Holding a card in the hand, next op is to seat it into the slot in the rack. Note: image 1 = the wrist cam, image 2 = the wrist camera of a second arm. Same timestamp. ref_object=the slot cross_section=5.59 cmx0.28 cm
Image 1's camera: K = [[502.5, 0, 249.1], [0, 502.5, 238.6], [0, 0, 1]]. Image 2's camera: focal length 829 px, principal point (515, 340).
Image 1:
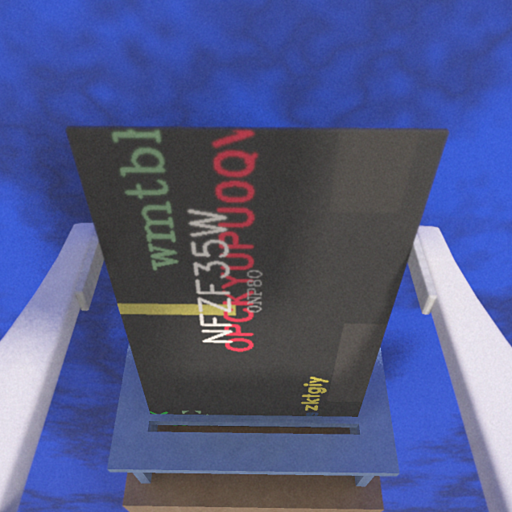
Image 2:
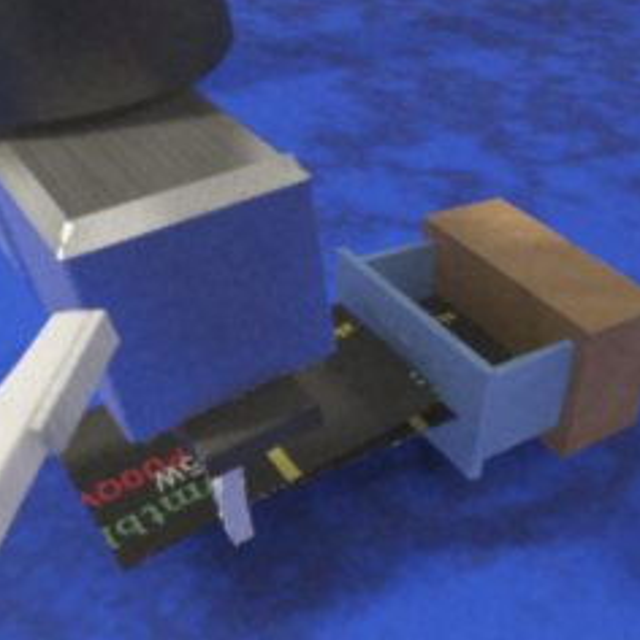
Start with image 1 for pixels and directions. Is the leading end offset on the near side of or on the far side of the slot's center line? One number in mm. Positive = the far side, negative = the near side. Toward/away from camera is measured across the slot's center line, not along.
2

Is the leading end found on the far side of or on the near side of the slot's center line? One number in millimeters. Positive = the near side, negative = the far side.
-2

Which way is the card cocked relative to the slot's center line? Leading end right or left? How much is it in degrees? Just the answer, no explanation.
0 deg

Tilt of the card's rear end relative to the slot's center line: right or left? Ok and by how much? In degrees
0 deg

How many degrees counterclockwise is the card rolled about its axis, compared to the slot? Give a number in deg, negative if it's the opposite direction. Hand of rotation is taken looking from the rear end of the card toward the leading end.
0

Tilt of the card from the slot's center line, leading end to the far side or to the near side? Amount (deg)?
Near side, 9 deg

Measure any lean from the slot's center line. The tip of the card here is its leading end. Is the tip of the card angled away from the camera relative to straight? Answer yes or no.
no
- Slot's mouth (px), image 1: (253, 427)
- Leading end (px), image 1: (253, 414)
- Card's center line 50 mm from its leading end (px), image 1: (254, 291)
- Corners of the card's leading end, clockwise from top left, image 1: (156, 411), (351, 413), (352, 417), (155, 414)
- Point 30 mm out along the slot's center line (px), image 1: (253, 386)
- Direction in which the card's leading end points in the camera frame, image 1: [0.00, 0.71, 0.70]
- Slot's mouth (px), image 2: (402, 337)
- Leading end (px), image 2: (389, 347)
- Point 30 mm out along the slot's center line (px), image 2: (308, 368)
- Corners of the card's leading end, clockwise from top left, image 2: (342, 303), (443, 394), (443, 396), (342, 306)
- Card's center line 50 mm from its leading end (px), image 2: (224, 425)
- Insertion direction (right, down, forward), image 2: [0.75, -0.28, 0.60]
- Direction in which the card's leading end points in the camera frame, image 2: [0.76, -0.40, 0.51]
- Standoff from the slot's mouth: 4 mm
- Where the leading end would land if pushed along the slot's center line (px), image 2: (401, 343)
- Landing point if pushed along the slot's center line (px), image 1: (253, 419)

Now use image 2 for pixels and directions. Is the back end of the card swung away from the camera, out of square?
Yes

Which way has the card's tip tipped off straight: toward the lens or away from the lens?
Toward the lens, by 6°.

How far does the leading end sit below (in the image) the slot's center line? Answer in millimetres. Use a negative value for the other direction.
2

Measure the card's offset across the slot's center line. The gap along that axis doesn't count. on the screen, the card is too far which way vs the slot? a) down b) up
a
